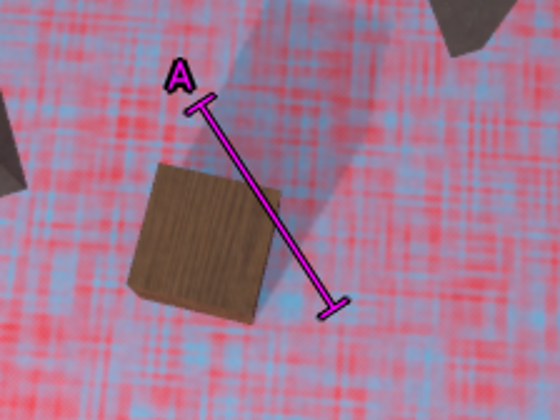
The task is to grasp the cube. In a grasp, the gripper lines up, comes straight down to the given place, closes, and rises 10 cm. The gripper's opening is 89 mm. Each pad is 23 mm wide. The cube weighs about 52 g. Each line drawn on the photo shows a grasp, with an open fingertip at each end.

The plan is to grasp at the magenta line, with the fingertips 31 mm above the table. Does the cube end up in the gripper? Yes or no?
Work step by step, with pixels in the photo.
Open fingertips: (200, 104) and (333, 308)
Way in: clear.
The fingers overlap it by 14 mm from their tips.
They meet a corner or a slope.
That's too steep for friction to hold.
Answer: No
